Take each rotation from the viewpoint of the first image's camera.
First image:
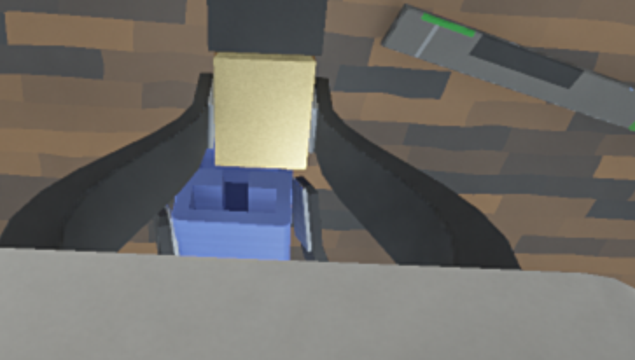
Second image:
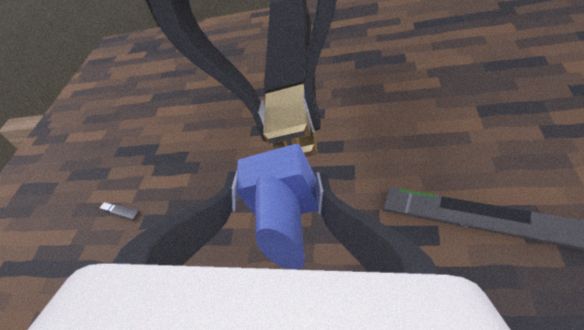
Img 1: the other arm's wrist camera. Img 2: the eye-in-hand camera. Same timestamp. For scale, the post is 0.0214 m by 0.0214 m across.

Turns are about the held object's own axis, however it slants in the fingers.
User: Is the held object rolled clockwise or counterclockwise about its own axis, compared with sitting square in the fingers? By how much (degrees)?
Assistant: 21° clockwise
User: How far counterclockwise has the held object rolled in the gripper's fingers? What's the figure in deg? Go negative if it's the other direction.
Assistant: -21
